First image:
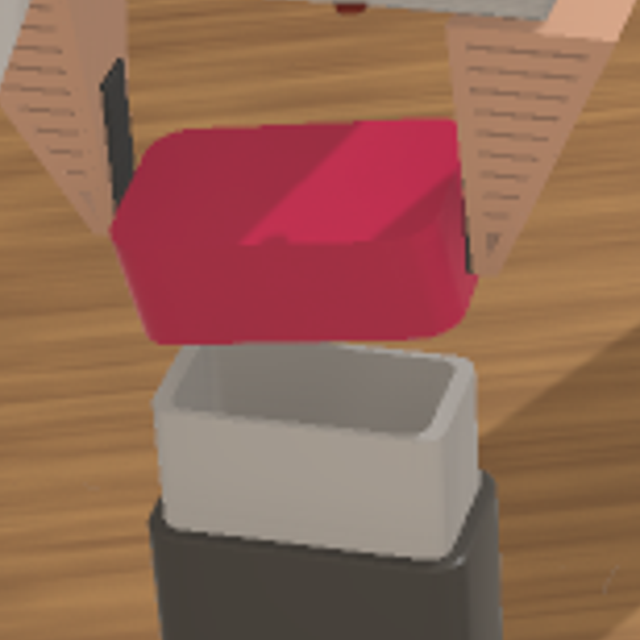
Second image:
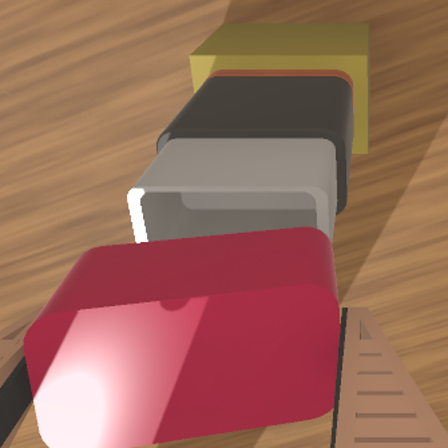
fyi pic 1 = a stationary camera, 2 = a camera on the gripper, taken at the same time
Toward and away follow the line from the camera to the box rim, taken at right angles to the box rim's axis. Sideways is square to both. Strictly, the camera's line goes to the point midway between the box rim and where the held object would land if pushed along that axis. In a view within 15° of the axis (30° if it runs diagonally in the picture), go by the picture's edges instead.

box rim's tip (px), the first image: x=313, y=384
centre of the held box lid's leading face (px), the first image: x=318, y=281
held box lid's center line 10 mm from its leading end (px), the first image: x=303, y=233
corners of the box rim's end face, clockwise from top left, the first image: x=192, y=326, x=479, y=358, x=440, y=444, x=145, y=410
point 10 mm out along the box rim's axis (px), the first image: x=309, y=332
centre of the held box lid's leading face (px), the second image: x=211, y=296
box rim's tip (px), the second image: x=231, y=228
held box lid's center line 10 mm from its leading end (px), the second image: x=203, y=329
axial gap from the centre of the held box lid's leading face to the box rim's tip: 1.65 cm
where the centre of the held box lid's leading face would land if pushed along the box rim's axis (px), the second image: x=231, y=245
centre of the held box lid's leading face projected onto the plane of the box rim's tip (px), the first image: x=324, y=367
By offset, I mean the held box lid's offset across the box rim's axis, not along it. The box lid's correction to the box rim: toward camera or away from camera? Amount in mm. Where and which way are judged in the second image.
Toward camera, 5.0 mm.
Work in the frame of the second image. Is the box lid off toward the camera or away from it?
away
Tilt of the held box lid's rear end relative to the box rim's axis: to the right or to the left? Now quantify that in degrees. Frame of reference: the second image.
right, 5.3 degrees
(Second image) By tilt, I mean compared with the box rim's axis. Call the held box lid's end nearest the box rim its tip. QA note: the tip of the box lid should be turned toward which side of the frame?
Right
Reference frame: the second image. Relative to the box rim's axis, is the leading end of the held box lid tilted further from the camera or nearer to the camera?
further
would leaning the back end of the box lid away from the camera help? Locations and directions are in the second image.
yes
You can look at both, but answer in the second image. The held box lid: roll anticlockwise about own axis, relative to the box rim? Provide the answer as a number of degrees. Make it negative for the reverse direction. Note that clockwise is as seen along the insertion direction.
0.0
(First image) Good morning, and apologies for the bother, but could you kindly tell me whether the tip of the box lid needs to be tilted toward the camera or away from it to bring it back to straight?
Toward
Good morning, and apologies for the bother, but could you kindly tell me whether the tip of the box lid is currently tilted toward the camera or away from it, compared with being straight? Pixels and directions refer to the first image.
Away
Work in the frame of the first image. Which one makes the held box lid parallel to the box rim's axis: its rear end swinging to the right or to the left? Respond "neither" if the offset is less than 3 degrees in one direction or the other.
right
